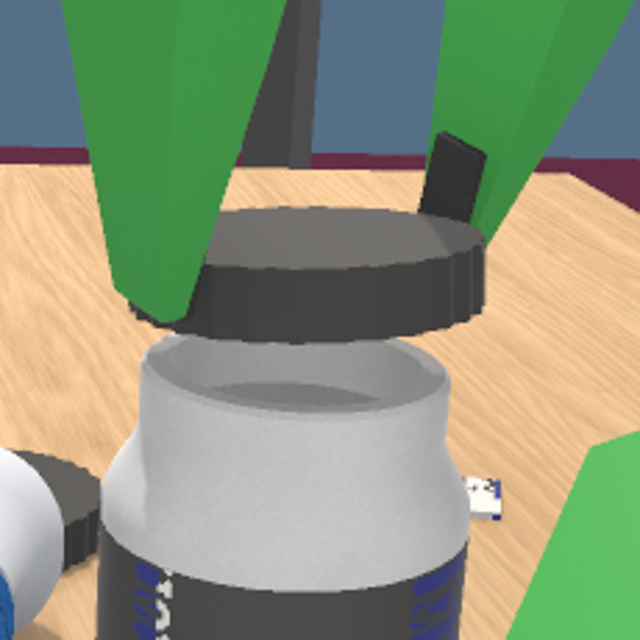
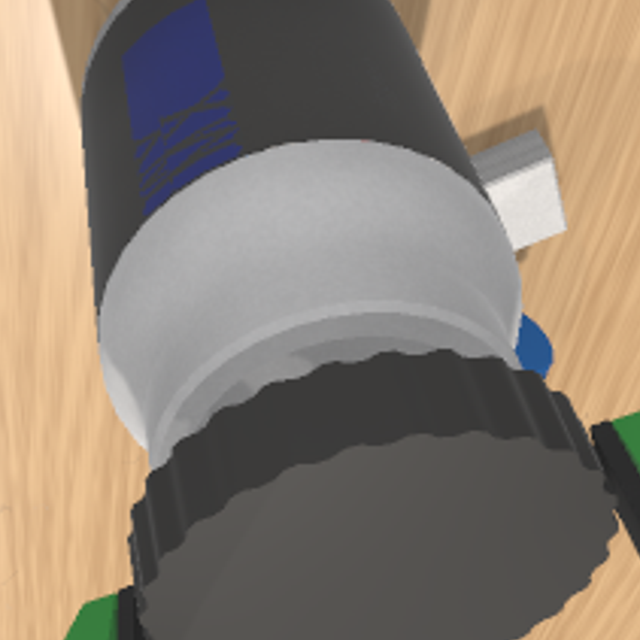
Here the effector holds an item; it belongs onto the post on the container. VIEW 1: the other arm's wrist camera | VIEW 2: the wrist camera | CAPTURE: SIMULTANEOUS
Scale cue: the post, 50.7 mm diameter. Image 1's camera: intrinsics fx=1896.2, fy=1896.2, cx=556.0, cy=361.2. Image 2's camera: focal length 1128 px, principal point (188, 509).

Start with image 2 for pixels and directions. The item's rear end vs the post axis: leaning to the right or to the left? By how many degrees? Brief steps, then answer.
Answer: Leading end at (355, 511)
10 mm back along its center line: (375, 578)
If it were straight, that would be at (372, 574)
The difference has a component of 1.7 px to the right
At about 8.48 px/mm, that's 1.7 / 8.48 = 0.2 mm
Its rear end leans asin(0.2 / 10) = 1° that way, so its leading end points to the left
Answer: 1° right

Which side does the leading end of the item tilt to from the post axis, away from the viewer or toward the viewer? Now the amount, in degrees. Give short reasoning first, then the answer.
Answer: If it were straight, the item would be seen about 51° from end-on
It's seen about 57° from end-on
Its rear end leans 57 - 51 = 6° away from the viewer, so its leading end points toward the viewer
Answer: 6° toward

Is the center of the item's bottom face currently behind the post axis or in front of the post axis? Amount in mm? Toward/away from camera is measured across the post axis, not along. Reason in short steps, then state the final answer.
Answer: Image 2: leading end at (355, 511), post at (341, 459)
Image 1: leading end at (309, 303), post at (298, 362)
Let g be the gap along the axis, d the offset away from image 2's camera, and s the offset to the right in image 2
s ≈ 0.0 mm
In image 2 it looks 6.8 mm out along the axis: 0.74 g + 0.67 d = 6.8
In image 1 it looks 9.7 mm out along the axis: 0.95 g + 0.25 d - 0.19 s = 9.7
Solving: g = 10.6 mm, d = -1.6 mm
Answer: 1.6 mm in front
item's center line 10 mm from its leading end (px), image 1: (308, 243)
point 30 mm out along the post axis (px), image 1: (311, 185)
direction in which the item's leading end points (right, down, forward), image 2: [-0.15, -0.80, 0.58]
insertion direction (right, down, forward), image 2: [-0.10, -0.75, 0.66]
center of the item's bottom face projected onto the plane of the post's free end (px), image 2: (339, 450)
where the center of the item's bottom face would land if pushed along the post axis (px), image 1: (304, 365)
